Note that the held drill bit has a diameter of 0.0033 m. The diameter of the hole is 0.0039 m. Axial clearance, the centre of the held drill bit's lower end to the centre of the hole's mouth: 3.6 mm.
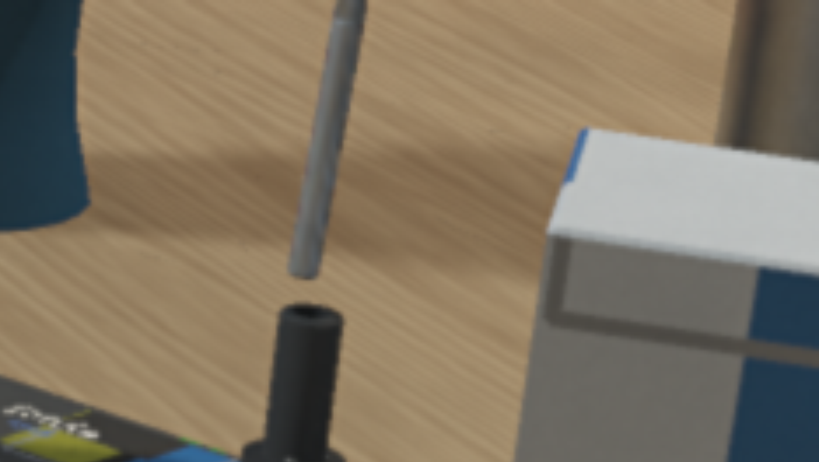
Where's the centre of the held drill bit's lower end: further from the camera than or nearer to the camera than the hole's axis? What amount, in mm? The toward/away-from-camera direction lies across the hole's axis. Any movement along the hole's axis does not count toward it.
1 mm nearer
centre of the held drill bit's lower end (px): (302, 277)
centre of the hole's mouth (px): (312, 312)
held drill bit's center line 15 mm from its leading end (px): (329, 126)
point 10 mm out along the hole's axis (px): (324, 214)
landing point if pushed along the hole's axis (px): (297, 312)
